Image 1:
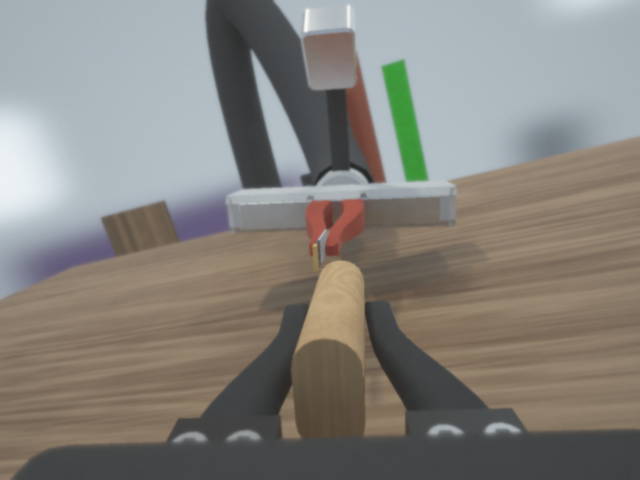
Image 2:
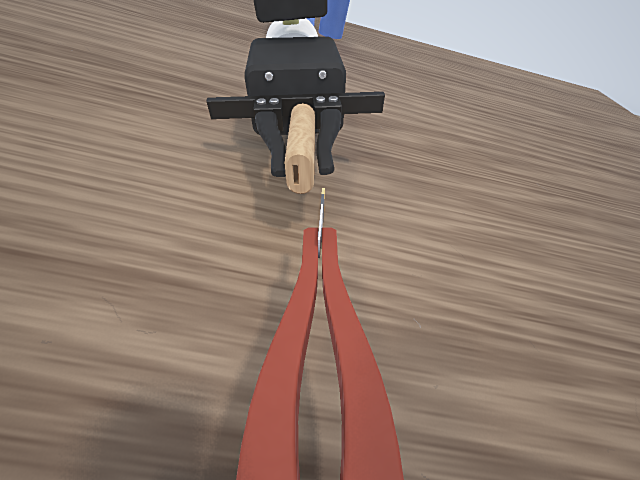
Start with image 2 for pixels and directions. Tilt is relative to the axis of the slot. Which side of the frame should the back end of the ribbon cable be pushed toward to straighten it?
Right
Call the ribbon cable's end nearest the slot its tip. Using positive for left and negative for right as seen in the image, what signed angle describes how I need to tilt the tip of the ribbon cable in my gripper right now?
4°
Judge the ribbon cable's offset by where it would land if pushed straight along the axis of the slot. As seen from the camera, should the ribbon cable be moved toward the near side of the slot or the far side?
far
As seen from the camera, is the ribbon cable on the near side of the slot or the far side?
near
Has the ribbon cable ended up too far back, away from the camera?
No
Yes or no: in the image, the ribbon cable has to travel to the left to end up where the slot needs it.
Yes
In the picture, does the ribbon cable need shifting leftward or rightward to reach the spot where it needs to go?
It needs shifting leftward.
